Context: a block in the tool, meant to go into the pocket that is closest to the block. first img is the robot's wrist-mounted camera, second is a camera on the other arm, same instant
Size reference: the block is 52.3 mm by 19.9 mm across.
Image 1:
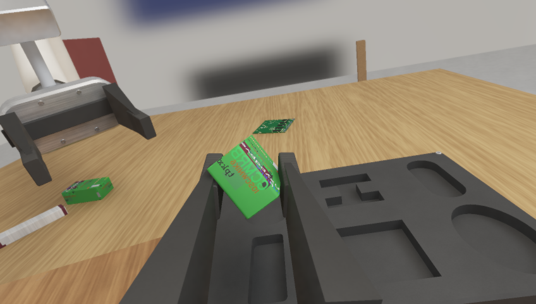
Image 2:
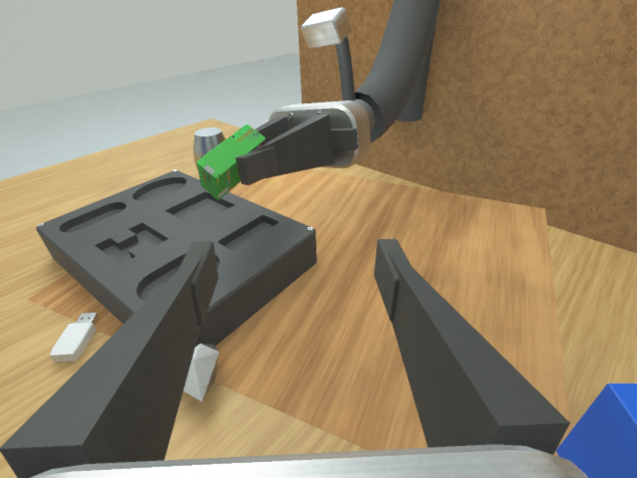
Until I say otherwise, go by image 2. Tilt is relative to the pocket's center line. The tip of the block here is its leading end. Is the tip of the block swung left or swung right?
It's swung left.
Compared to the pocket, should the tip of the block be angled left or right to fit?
Right.
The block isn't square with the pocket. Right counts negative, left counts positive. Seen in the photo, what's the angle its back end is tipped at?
-5°
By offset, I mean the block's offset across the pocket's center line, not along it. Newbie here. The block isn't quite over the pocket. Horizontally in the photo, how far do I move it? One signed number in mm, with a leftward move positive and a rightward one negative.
-5.2 mm
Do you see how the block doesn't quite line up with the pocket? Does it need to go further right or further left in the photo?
It needs to go further right.
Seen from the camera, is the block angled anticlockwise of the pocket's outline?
Yes
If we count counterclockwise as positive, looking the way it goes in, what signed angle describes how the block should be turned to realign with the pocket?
-3°
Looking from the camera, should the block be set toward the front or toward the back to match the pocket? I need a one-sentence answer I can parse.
It should be set toward the front.
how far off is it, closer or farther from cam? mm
farther, 7.6 mm
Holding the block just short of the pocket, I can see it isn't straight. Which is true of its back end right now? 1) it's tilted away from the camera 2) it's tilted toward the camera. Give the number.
2
